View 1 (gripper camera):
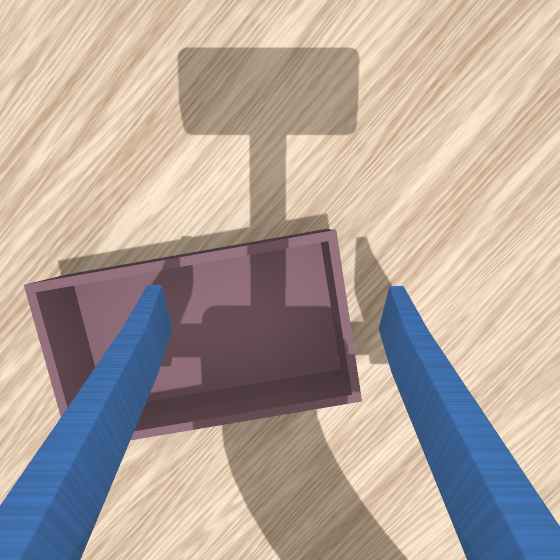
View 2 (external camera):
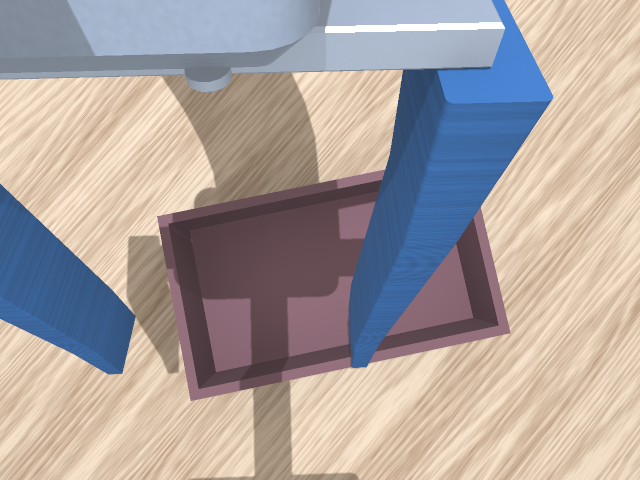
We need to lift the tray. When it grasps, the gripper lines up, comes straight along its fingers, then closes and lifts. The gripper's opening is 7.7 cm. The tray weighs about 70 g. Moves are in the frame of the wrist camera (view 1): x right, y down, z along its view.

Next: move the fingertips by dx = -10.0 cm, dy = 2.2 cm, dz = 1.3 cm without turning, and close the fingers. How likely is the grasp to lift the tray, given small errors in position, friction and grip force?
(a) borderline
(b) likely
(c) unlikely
c

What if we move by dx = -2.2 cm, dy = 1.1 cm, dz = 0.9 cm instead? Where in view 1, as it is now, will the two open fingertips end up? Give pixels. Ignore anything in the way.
(117, 335) and (320, 335)

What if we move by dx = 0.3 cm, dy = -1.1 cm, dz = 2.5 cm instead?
(193, 277) and (375, 278)

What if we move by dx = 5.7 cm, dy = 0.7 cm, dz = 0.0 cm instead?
(327, 326) and (542, 327)

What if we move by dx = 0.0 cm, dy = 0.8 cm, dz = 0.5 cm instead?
(171, 328) and (379, 328)

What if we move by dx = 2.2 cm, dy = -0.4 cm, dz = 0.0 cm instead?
(230, 296) and (446, 297)
